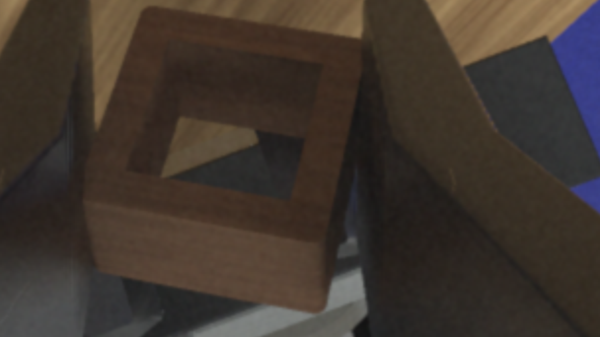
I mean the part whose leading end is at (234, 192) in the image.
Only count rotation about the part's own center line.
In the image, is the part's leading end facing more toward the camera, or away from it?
Away

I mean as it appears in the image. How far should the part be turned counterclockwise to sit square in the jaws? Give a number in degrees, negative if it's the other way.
14
